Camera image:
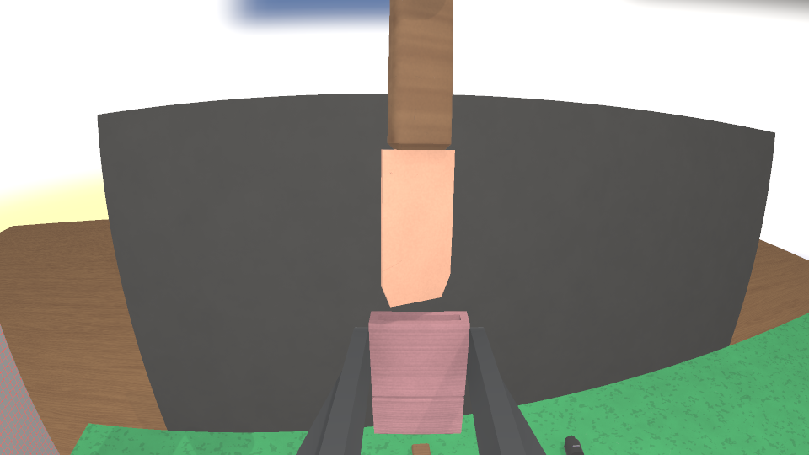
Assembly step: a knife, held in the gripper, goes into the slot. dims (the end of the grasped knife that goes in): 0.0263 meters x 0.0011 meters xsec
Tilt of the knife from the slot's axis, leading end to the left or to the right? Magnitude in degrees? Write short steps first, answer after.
Leading end at x=416, y=301
50 mm back along its center line: x=419, y=153
If it were straight, that would be at x=416, y=153
The difference has a component of 2.9 px to the right
At about 3.19 px/mm, that's 2.9 / 3.19 = 0.9 mm
Its back end leans asin(0.9 / 50) = 1° that way, so its leading end points to the left
So: Left, 1°
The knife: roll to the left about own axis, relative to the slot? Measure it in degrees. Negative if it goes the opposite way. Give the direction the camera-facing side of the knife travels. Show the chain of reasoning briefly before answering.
Across its leading end, its midline runs from x=391, y=306 to x=439, y=297
Matched to the slot, that would run from x=388, y=301 to x=444, y=302
So it's rolled about 29° to the right
So: -29
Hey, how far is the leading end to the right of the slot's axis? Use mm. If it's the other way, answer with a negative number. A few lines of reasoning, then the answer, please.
Leading end at x=416, y=301, slot at x=419, y=317
Gap along the axis ≈ 7.7 mm
Pushed straight in, it lands at x=416, y=321
Its miss has a component of 3.0 px to the left
Scale that way ≈ 2.84 px/mm
Offset = 3.0 / 2.84 = 1.1 mm
So: -1.1
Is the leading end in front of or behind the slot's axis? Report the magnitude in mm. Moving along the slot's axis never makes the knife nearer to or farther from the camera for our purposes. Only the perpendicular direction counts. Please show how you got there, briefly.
Leading end at x=416, y=301, slot at x=419, y=317
Gap along the axis ≈ 7.7 mm
Pushed straight in, it lands at x=416, y=321
Its miss has a component of 4.0 px toward the viewer
Scale that way ≈ 1.3 px/mm
Offset = 4.0 / 1.3 = 3.1 mm
So: In front, 3.1 mm
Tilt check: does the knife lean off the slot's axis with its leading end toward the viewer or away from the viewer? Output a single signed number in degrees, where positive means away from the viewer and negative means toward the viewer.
-3
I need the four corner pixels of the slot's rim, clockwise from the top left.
x=378, y=314, x=459, y=314, x=461, y=320, x=377, y=320
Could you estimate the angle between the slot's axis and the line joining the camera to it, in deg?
63°
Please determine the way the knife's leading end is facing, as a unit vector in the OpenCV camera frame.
[-0.02, 0.98, 0.21]
